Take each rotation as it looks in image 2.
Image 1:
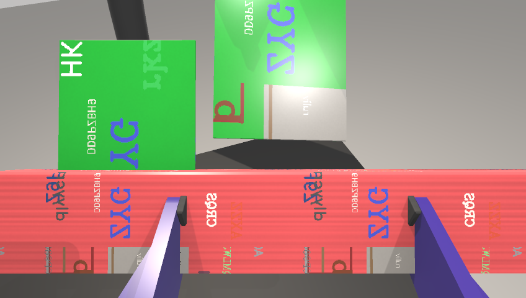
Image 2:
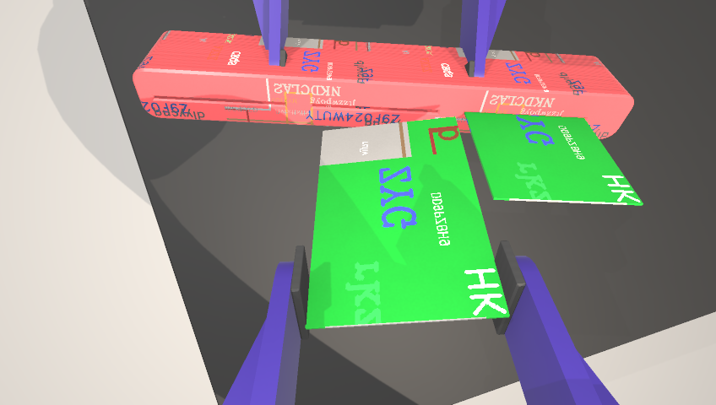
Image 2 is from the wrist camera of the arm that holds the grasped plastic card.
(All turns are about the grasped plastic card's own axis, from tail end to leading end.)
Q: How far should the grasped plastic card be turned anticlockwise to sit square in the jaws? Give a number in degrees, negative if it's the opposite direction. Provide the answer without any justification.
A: -6.7
